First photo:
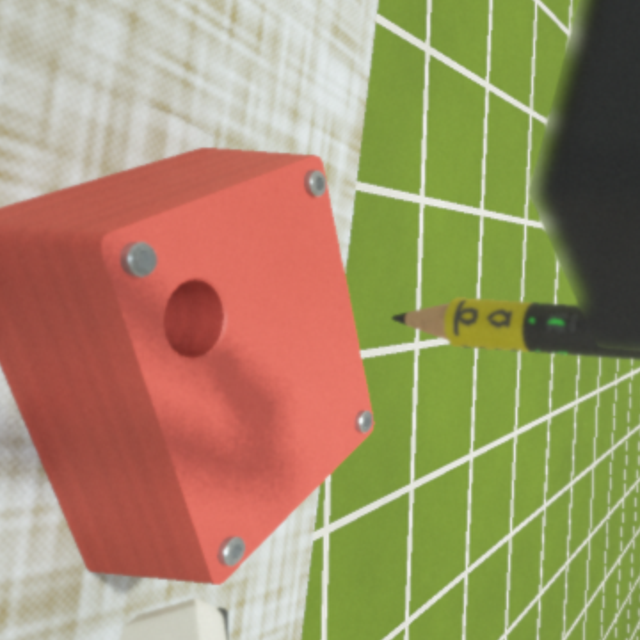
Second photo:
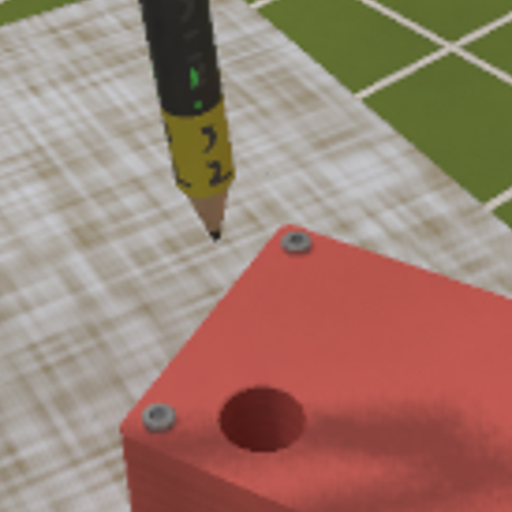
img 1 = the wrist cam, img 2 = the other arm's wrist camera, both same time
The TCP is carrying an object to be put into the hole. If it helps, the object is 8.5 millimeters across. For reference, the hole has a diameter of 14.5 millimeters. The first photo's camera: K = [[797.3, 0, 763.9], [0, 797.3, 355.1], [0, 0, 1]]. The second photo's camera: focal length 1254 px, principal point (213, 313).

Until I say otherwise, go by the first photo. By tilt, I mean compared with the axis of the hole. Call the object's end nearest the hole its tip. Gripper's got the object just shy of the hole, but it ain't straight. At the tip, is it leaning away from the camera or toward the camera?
Away

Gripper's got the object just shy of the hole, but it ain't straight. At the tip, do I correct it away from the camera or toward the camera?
Toward

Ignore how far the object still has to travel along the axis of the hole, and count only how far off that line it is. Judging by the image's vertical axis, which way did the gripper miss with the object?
Up

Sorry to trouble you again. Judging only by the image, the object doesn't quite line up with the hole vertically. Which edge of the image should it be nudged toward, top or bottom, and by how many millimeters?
Bottom, 3.1 mm

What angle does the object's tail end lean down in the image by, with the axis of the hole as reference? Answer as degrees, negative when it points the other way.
-1

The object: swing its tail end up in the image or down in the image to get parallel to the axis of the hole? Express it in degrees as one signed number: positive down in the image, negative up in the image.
1

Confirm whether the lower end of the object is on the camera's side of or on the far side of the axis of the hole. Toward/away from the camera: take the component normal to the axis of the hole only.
camera's side
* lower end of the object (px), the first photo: (393, 317)
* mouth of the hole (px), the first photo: (197, 319)
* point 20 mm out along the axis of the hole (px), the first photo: (302, 327)
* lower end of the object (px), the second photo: (216, 240)
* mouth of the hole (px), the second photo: (262, 417)
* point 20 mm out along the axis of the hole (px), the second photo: (261, 333)
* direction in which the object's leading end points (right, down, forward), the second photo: [0.13, 0.68, 0.73]
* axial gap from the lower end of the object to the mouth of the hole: 40.0 mm
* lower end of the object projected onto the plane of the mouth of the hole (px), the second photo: (224, 420)
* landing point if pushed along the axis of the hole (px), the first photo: (174, 300)

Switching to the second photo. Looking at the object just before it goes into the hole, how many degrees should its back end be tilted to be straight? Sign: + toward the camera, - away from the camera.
-3°

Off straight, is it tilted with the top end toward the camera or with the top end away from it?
Top toward
